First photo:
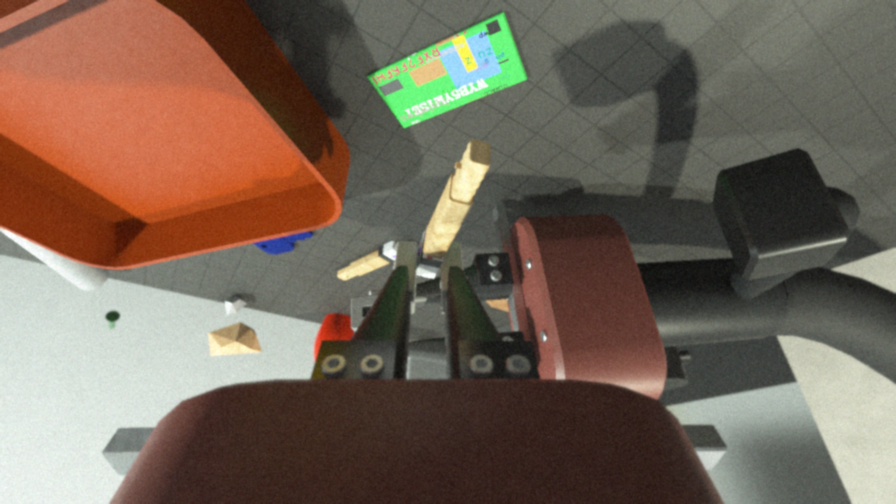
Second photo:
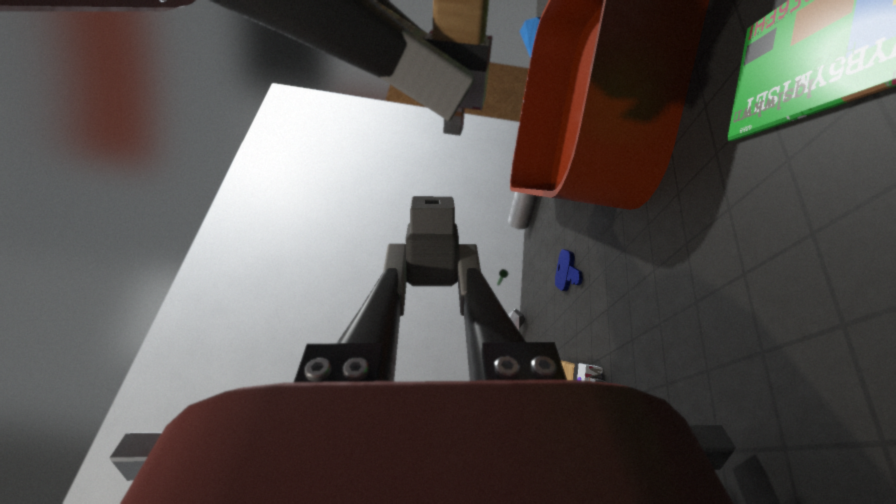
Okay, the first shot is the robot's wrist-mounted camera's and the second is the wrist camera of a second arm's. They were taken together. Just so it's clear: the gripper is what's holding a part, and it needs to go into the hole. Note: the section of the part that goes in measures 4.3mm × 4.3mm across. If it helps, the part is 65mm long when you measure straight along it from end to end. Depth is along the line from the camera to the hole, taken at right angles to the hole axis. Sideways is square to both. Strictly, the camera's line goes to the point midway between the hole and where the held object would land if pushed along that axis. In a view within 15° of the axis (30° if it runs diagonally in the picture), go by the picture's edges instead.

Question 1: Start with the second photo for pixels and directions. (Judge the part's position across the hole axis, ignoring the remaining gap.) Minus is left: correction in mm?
-5.5 mm
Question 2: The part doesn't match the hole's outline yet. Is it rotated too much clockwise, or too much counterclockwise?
It's rotated too much clockwise.
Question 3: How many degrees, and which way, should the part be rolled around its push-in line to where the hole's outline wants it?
12° counterclockwise.
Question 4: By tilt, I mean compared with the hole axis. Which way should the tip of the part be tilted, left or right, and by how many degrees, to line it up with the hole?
Right, 2 degrees
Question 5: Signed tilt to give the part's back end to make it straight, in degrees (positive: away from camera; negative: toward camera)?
+20°
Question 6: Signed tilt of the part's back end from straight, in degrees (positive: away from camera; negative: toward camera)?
-20°
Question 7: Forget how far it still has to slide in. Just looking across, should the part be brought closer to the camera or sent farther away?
farther away
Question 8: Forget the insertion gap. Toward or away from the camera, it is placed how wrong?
Too much toward the camera
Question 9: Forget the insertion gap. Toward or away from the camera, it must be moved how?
Away from the camera
